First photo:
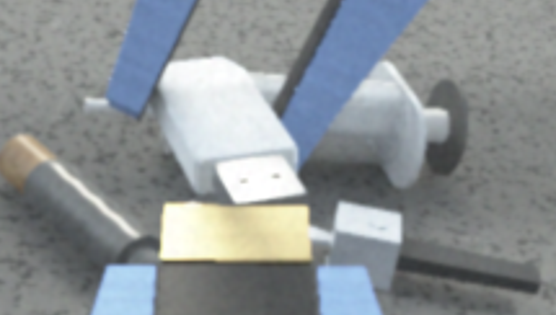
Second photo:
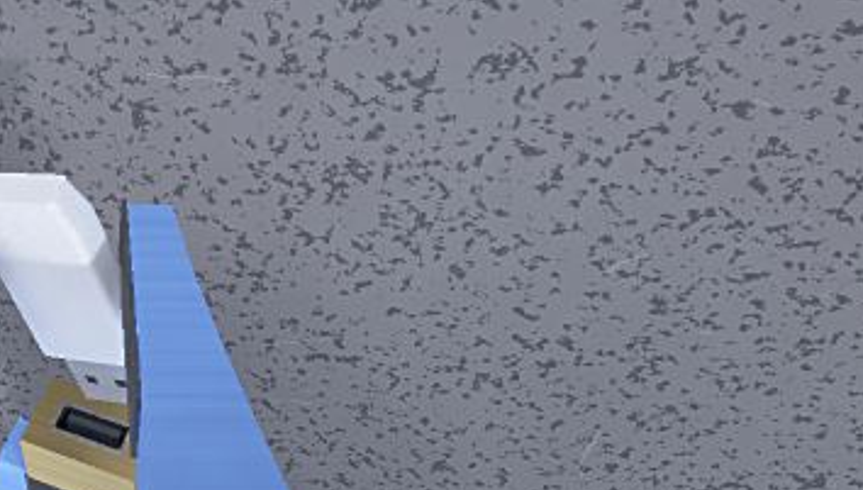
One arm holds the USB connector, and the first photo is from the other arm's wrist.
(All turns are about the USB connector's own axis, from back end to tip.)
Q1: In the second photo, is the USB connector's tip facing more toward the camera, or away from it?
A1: away
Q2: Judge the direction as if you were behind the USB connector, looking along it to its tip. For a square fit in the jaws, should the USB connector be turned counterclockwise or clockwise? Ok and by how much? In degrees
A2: 26° counterclockwise
